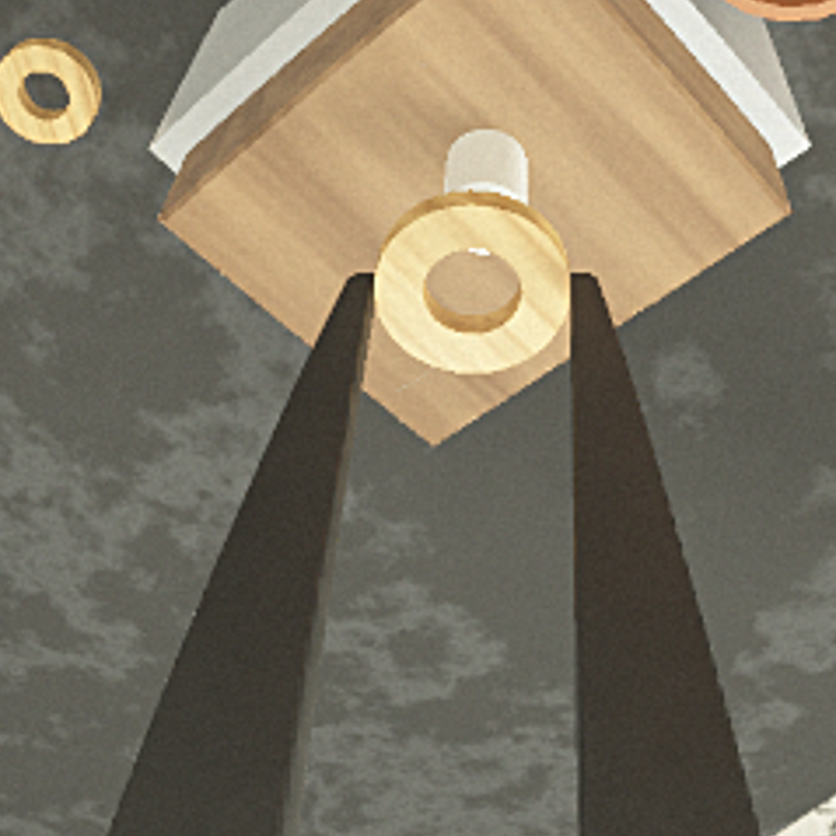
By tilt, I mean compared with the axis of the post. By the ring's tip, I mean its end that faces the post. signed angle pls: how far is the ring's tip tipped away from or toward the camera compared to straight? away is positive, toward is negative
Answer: +5.2°
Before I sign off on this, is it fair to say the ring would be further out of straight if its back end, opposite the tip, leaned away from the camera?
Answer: No
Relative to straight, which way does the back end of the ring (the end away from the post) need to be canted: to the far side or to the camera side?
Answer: Far side
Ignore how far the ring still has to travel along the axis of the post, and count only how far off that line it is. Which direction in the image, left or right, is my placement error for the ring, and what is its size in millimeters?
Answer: Left, 1 mm
